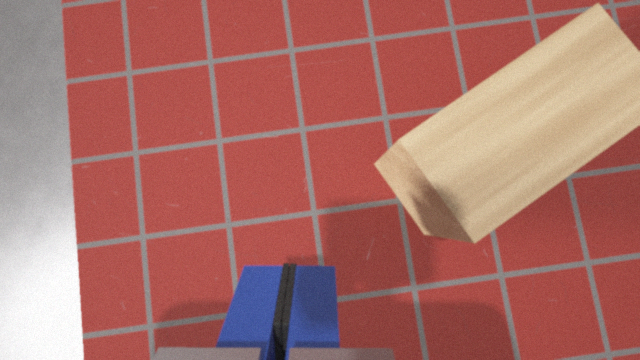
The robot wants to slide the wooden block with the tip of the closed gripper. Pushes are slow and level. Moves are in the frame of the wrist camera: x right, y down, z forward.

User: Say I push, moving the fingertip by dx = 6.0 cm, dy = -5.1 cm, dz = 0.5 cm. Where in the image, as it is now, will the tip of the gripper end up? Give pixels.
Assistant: [471, 134]

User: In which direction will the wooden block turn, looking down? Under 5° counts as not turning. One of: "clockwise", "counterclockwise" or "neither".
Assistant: clockwise
